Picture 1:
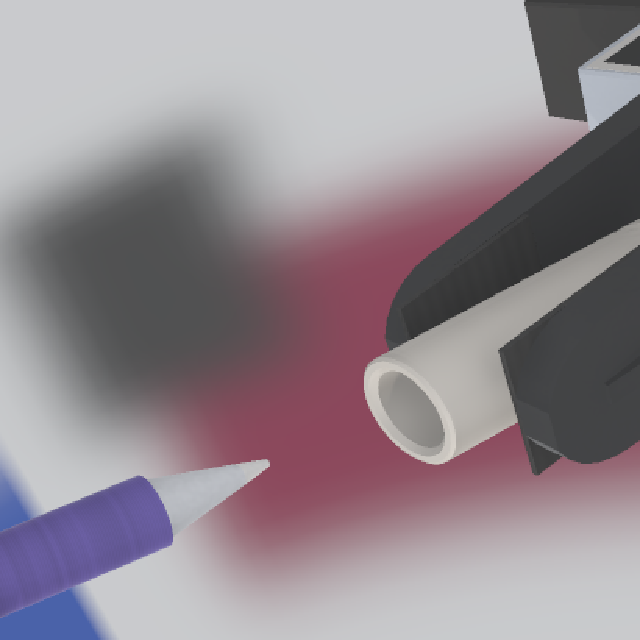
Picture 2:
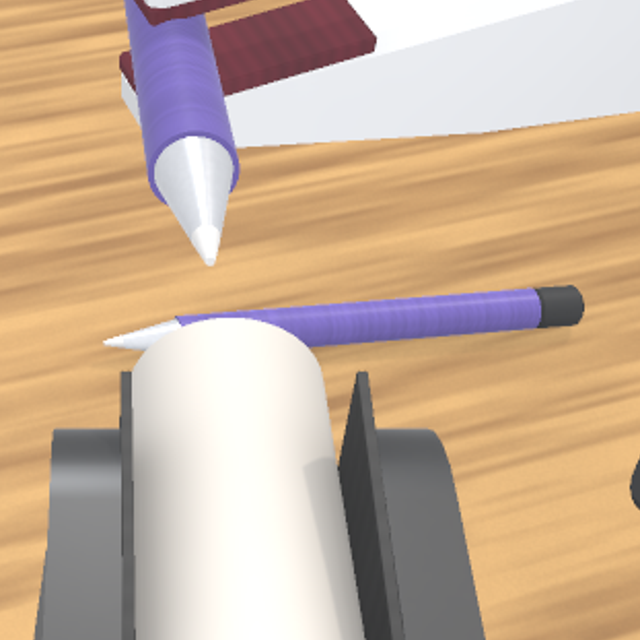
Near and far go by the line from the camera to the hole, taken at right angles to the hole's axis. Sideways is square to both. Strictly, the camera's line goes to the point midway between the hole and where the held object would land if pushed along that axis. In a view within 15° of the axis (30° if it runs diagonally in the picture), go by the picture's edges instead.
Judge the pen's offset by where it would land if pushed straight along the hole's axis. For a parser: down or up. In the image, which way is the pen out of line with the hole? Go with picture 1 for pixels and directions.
up
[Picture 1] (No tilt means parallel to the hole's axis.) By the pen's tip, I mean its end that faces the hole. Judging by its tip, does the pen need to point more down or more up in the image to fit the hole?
up
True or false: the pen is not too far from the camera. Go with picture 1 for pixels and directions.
True
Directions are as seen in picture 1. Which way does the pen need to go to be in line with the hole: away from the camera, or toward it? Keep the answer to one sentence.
It needs to go away from the camera.
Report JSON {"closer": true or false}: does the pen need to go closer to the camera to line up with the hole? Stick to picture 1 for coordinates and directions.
{"closer": false}
